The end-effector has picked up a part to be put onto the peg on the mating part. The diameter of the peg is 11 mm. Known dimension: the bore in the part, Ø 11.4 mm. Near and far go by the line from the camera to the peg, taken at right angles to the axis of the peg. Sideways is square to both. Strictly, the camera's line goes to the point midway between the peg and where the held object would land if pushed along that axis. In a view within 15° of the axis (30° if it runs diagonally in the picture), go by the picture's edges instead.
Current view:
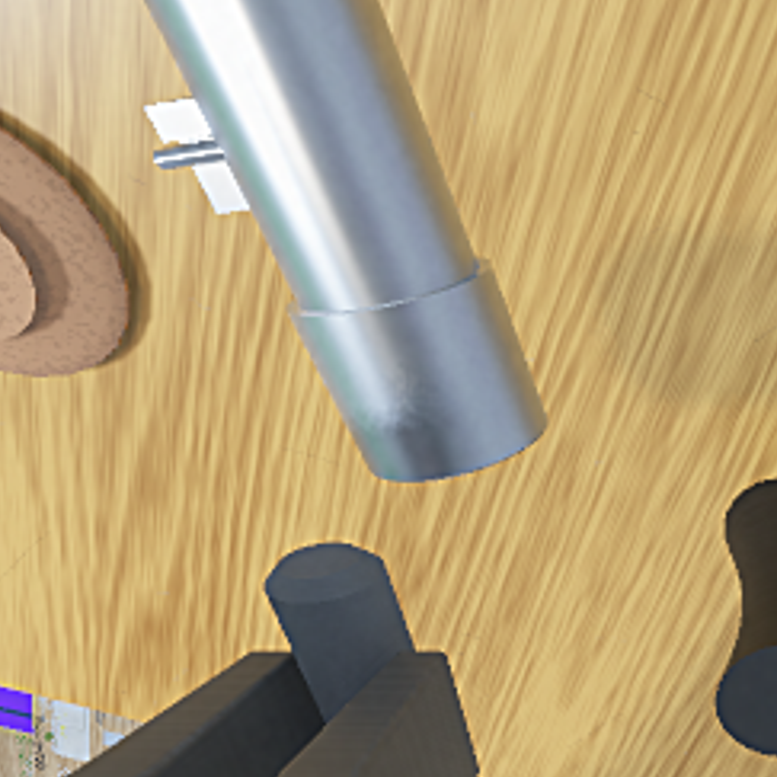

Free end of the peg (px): [319, 559]
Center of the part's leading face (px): [461, 443]
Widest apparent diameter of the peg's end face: 86 px
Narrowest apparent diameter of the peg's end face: 33 px
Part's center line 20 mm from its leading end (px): [366, 229]
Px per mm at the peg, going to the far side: 4.4
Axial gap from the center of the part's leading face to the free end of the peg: 7.8 mm
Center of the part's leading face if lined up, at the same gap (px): [288, 485]
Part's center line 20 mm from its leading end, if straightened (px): [401, 226]
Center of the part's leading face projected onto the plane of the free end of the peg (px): [480, 513]
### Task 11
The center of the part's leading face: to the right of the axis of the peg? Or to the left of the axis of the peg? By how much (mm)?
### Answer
16.0 mm right
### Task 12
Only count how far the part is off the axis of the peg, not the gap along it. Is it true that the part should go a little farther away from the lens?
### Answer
No
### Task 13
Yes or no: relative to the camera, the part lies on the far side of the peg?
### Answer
Yes
